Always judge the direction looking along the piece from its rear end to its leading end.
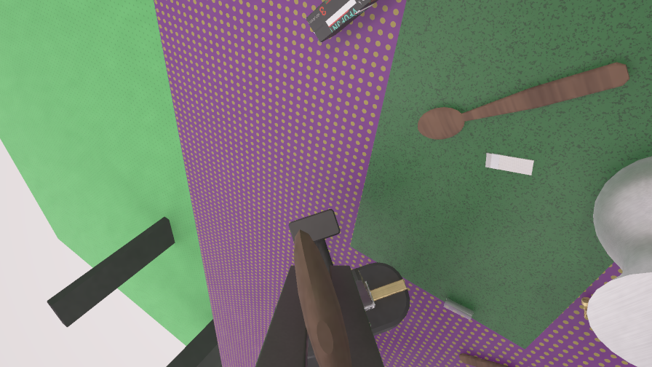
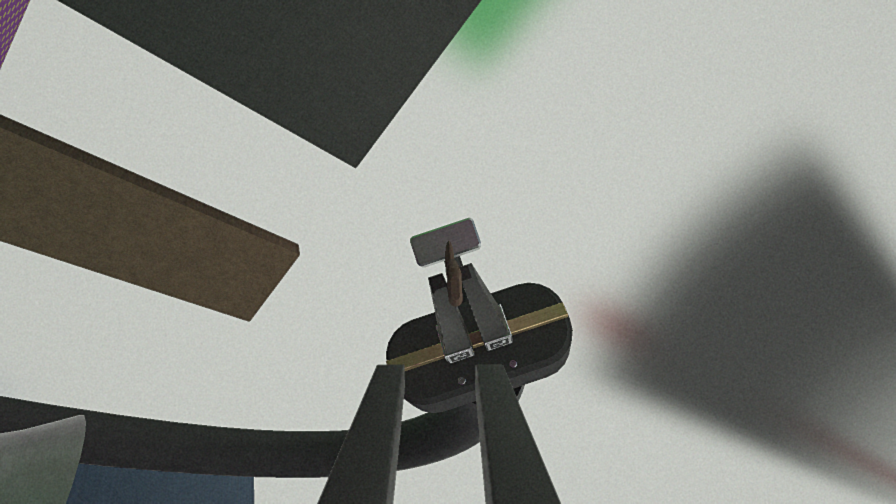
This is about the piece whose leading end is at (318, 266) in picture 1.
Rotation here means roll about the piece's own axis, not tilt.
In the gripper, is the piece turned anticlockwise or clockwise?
Anticlockwise
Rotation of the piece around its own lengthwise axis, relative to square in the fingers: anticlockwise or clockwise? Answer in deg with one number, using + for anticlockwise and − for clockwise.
16
